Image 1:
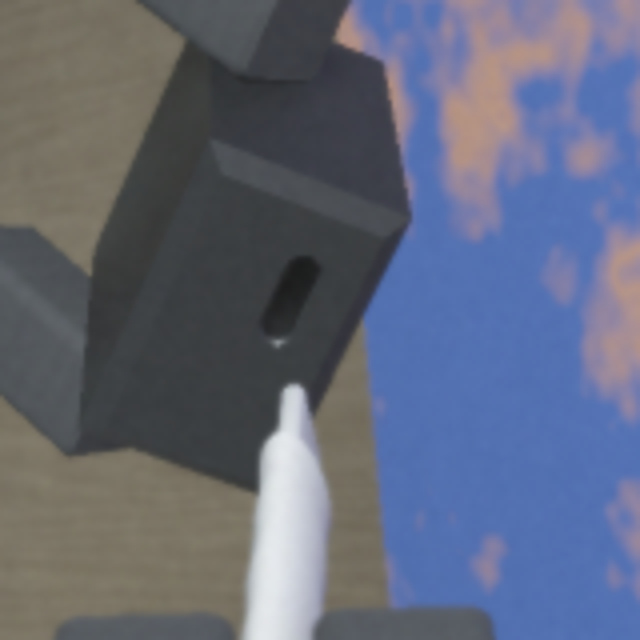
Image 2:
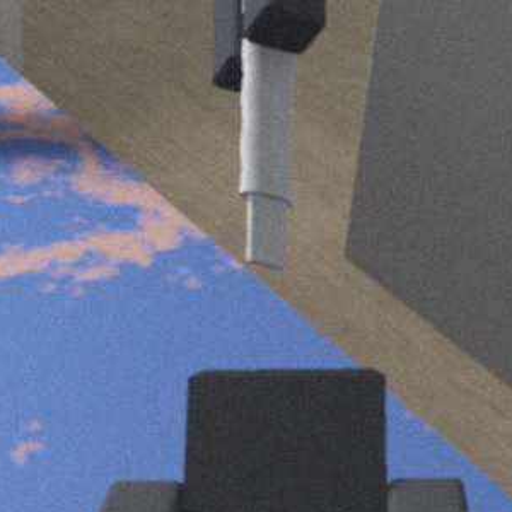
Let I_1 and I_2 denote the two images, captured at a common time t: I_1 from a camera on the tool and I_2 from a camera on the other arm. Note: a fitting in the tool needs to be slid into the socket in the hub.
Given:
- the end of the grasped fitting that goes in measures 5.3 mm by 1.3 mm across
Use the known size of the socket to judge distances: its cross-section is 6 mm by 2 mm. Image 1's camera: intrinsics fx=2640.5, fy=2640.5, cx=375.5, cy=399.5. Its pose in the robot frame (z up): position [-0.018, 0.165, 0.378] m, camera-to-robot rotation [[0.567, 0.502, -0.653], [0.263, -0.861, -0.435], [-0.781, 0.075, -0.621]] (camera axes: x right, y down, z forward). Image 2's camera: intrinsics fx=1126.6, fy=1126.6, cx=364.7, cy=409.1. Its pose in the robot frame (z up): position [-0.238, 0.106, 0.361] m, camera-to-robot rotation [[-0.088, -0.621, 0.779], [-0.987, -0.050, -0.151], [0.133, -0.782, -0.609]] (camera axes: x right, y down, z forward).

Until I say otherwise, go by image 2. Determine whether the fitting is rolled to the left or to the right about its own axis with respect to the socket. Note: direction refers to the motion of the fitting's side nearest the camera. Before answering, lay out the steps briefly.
Across its tip, its midline runs from [247, 260] to [283, 269]
Matched to the socket, that would run from [245, 265] to [287, 264]
So it's rolled about 36° to the right
=> Right
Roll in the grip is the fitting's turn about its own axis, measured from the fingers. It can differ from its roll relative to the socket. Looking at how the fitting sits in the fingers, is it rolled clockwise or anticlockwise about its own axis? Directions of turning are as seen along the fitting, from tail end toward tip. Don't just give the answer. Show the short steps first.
Across its tip, its midline runs from [247, 260] to [283, 269]
Square in the fingers, that would run from [246, 261] to [285, 268]
So it's rolled about 9° anticlockwise
=> Anticlockwise
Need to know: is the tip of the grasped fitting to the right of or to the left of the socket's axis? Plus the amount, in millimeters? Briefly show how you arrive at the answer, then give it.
Tip at [266, 265], socket at [263, 391]
Gap along the axis ≈ 16.5 mm
Pushed straight in, it lands at [263, 391]
Its miss has a component of 0.1 px to the right
Scale that way ≈ 8.49 px/mm
Offset = 0.1 / 8.49 = 0.0 mm
=> 0.0 mm
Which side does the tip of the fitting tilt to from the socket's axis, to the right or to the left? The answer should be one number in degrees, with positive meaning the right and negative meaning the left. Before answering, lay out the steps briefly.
Tip at [266, 265]
20 mm back along its center line: [267, 118]
If it were straight, that would be at [268, 124]
The difference has a component of 1.2 px to the left
At about 7.83 px/mm, that's 1.2 / 7.83 = 0.2 mm
Its tail end leans asin(0.2 / 20) = 1° that way, so its tip points to the right
=> 1
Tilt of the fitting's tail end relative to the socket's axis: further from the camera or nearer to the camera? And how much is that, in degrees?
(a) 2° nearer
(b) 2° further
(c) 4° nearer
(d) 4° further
c
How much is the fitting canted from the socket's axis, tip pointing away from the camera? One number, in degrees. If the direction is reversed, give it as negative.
4
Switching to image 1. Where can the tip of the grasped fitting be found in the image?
[301, 424]
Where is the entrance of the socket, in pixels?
[290, 300]
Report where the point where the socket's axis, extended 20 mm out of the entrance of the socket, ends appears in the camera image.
[301, 452]
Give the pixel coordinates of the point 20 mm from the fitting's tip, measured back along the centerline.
[286, 598]
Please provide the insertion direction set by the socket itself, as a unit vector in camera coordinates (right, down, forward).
[-0.06, -0.46, 0.89]
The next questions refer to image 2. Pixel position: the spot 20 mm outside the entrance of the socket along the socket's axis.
[266, 239]
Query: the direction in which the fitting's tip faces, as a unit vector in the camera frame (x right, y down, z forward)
[0.01, 0.97, -0.25]
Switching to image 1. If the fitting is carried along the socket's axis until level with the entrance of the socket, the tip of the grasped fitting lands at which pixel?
[292, 301]
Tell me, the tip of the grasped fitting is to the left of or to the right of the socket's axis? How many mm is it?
Right, 0.1 mm
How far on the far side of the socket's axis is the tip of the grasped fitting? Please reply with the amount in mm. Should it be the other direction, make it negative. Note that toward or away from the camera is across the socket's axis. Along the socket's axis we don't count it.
0.1
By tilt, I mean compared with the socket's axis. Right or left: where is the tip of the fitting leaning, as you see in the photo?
right
